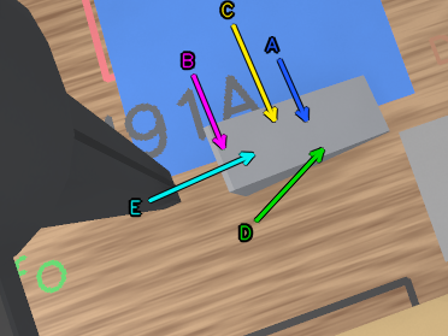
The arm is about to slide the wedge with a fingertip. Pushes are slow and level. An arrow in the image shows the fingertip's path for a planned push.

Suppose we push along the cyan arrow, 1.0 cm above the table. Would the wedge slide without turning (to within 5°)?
Yes
